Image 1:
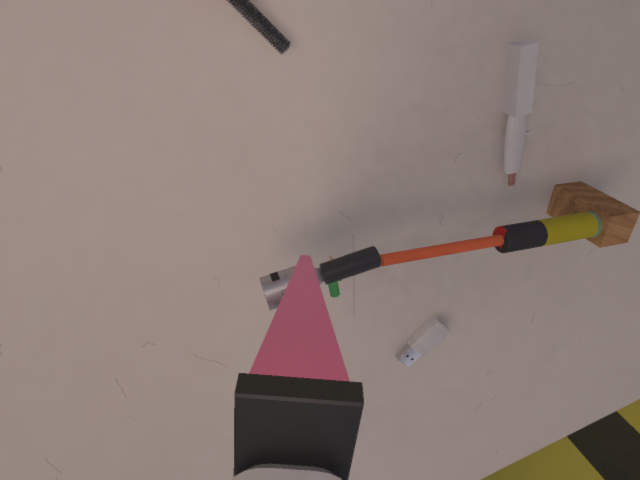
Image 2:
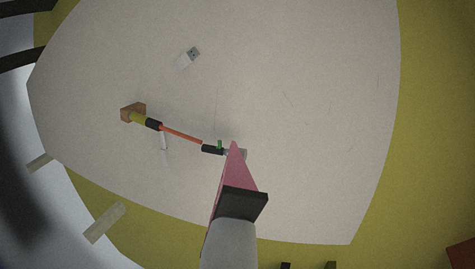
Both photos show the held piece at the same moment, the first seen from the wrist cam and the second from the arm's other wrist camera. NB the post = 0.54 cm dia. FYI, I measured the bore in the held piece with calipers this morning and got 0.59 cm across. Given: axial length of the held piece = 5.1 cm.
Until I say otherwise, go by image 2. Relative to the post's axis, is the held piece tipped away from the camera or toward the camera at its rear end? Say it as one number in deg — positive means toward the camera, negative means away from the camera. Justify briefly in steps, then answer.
If it were straight, the held piece would be seen about 70° from end-on
It's seen about 64° from end-on
Its rear end leans 70 - 64 = 6° toward the camera, so its leading end points away from the camera
Final answer: +6

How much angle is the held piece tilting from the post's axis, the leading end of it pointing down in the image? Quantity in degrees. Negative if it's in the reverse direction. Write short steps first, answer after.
Leading end at (202, 147)
50 mm back along its center line: (244, 155)
If it were straight, that would be at (243, 162)
The difference has a component of 7.1 px up in the image
At about 0.93 px/mm, that's 7.1 / 0.93 = 7.6 mm
Its rear end leans asin(7.6 / 50) = 9° that way, so its leading end points down in the image
Final answer: +9

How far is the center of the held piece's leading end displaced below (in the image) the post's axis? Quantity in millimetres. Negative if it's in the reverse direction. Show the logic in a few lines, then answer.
Leading end at (202, 147), post at (201, 142)
Gap along the axis ≈ 3.5 mm
Pushed straight on, it lands at (200, 146)
Its miss has a component of 4.4 px down in the image
Scale that way ≈ 0.86 px/mm
Offset = 4.4 / 0.86 = 5.1 mm
Final answer: +5.1
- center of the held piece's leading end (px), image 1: (376, 256)
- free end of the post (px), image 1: (381, 260)
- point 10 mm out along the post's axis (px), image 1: (360, 264)
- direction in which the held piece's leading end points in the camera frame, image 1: [0.94, -0.30, 0.16]
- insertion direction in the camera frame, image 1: [0.95, -0.15, 0.27]
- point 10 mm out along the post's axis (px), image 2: (209, 145)
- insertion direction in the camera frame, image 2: [-0.93, -0.31, 0.20]
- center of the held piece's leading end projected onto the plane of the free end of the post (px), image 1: (384, 254)
